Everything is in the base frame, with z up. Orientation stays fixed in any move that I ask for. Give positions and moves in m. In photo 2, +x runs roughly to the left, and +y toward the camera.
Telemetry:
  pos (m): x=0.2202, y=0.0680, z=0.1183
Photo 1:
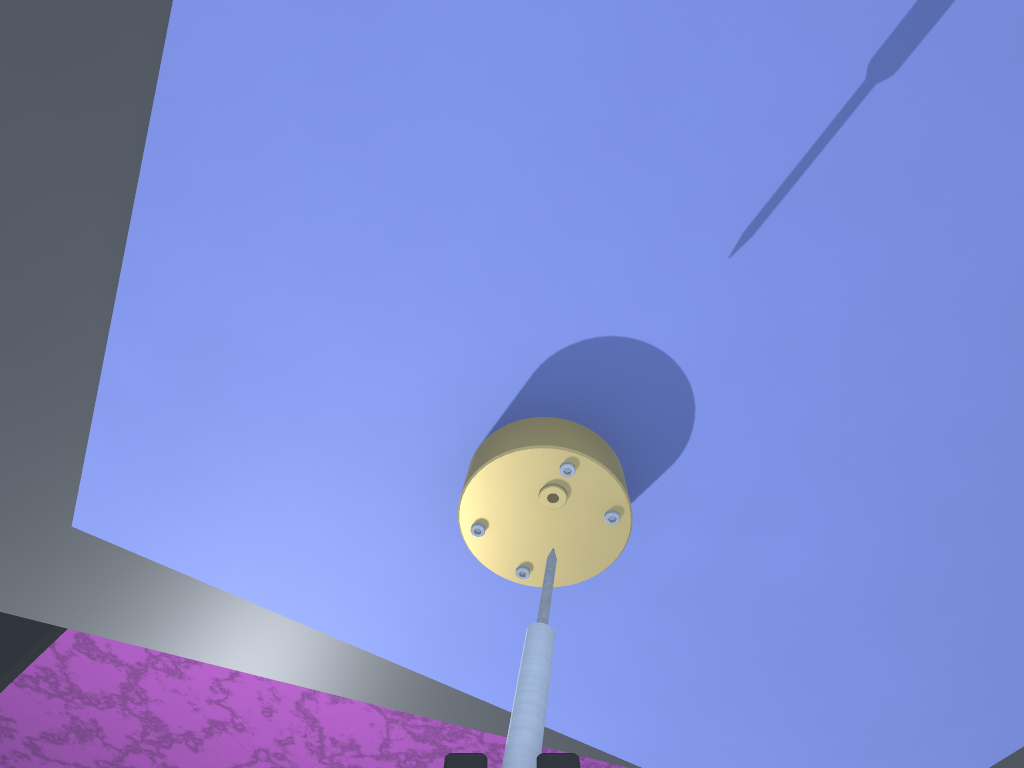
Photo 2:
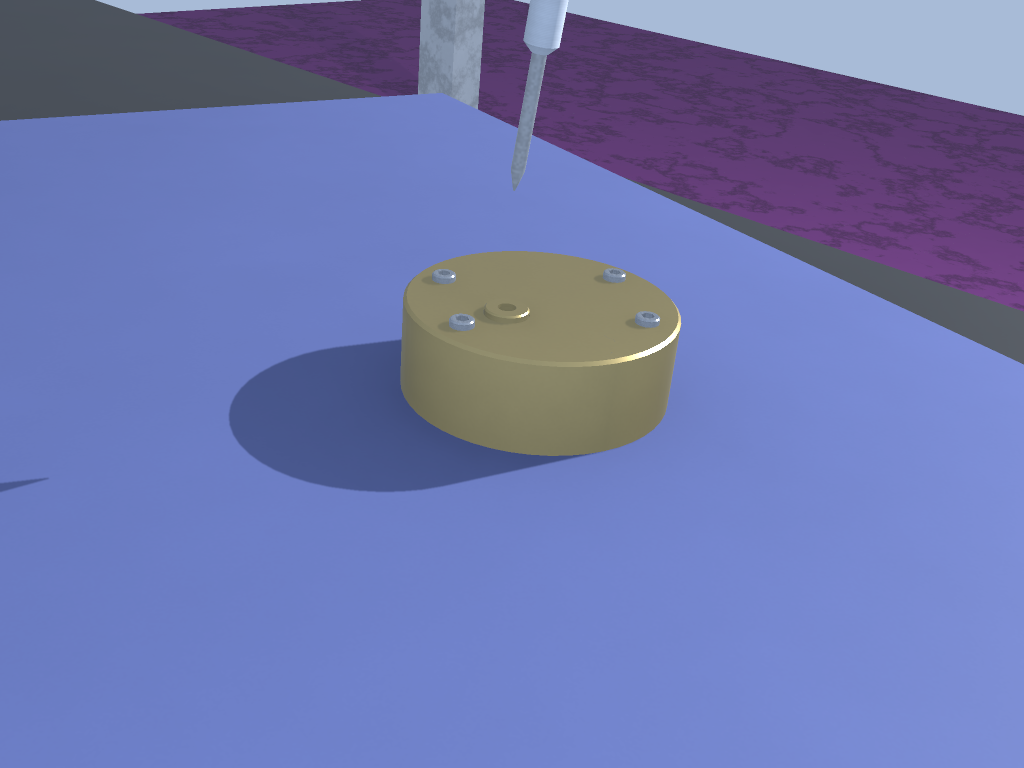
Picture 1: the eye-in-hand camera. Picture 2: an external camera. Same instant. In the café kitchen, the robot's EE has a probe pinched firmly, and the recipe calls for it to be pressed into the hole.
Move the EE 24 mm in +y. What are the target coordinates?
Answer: x=0.2202, y=0.0920, z=0.1183
